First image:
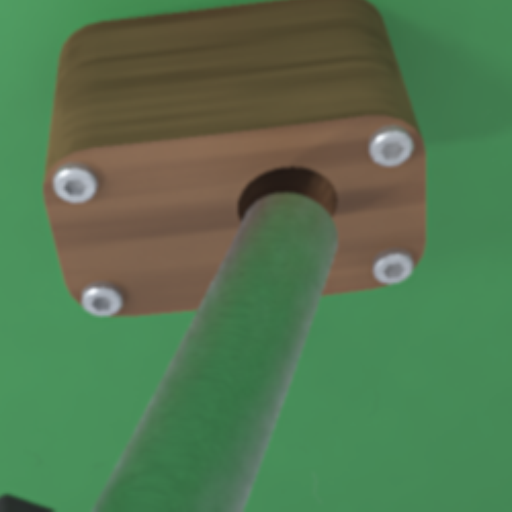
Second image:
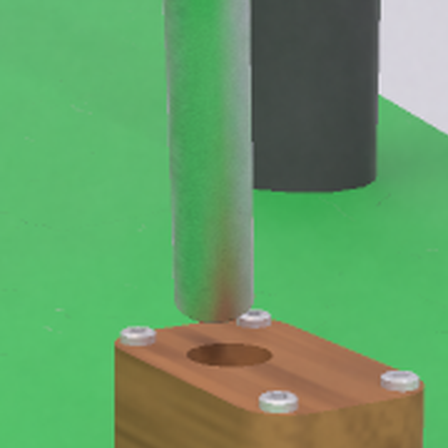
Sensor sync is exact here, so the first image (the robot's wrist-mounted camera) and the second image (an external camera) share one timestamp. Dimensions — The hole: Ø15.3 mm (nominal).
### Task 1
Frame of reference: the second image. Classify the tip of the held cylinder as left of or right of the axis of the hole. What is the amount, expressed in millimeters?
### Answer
Left, 3 mm

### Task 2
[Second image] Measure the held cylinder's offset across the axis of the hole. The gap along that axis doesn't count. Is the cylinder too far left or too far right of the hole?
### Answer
left

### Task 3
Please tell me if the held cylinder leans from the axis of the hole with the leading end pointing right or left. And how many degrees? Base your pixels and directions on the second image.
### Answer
Right, 1.7 degrees

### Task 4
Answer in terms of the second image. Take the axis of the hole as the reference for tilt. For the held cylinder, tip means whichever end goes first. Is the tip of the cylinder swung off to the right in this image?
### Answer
Yes.

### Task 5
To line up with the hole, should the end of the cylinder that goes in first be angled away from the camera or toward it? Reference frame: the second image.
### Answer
toward

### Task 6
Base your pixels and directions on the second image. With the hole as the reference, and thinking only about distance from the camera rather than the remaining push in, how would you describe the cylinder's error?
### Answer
Closer to the camera than the target

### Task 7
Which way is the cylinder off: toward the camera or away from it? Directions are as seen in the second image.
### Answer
Toward the camera, 2 mm.

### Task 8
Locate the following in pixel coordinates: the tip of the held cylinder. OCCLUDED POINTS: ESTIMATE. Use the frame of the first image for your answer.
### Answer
(291, 232)

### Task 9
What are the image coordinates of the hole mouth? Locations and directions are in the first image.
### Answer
(287, 205)

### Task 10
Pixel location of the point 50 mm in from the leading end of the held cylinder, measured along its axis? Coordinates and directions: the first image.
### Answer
(192, 459)

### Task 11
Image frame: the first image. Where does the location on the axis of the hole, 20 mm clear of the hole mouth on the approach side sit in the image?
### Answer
(301, 298)

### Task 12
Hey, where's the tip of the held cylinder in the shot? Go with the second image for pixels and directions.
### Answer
(214, 303)

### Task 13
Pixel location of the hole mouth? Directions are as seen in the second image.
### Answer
(229, 354)

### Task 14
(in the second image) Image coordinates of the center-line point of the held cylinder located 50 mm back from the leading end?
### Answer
(207, 54)

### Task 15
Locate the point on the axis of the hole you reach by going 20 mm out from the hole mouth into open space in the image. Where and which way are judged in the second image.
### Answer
(231, 244)

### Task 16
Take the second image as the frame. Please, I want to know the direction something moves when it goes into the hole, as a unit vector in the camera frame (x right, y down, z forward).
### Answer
[-0.02, 0.98, 0.19]

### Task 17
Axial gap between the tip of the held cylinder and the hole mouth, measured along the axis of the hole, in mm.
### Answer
10 mm

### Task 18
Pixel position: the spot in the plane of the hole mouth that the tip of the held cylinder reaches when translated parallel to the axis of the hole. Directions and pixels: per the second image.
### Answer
(214, 357)

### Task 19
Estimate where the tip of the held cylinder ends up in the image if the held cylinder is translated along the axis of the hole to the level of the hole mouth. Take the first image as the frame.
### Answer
(284, 189)
